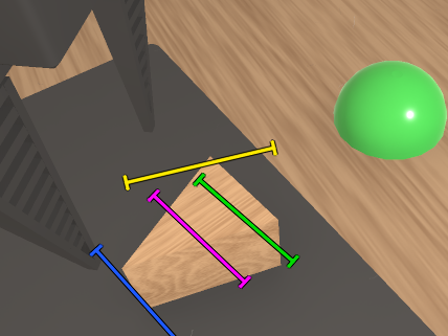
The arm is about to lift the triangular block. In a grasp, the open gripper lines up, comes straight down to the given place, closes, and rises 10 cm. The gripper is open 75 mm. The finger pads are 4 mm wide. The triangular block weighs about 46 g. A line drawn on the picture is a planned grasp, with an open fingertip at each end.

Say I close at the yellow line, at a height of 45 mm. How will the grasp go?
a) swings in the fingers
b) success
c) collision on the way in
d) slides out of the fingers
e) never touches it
e
